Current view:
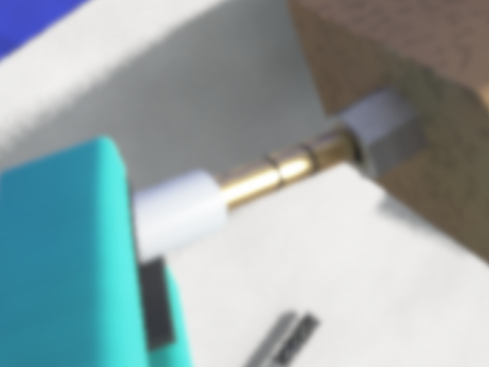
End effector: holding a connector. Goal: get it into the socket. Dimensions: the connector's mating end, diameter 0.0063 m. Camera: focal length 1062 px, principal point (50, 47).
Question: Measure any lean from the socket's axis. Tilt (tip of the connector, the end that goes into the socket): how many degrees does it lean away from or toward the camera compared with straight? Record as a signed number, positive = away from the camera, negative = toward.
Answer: 17°

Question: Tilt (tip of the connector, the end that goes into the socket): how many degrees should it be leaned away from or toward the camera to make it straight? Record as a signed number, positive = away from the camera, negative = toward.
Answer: -17°

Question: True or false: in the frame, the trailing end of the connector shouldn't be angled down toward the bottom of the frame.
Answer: False

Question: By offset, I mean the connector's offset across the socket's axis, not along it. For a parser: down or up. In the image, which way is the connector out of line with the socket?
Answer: up

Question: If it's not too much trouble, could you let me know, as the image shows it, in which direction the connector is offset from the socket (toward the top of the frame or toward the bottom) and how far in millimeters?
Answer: Toward the top of the frame, 1 mm

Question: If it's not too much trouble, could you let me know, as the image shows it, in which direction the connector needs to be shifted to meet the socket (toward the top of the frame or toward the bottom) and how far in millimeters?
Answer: Toward the bottom of the frame, 1 mm
